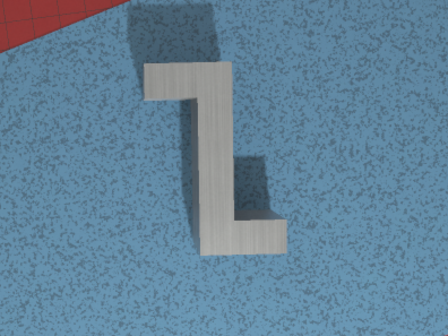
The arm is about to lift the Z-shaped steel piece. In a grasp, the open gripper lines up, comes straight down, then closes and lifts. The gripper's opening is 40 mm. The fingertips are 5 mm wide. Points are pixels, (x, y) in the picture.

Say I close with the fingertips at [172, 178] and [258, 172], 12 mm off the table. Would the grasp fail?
No.
